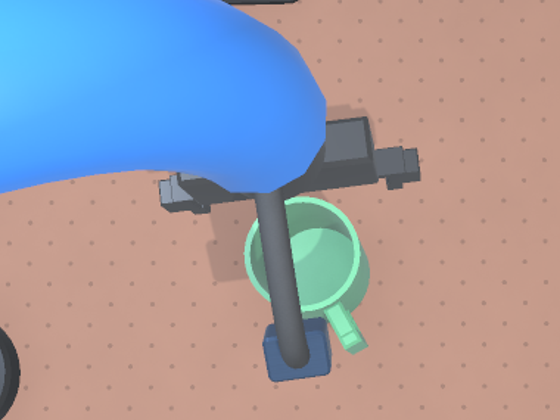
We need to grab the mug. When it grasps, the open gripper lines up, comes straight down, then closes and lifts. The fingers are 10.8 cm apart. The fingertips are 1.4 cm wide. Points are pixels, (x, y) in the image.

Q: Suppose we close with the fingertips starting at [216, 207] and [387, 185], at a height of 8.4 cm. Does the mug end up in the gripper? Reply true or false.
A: false
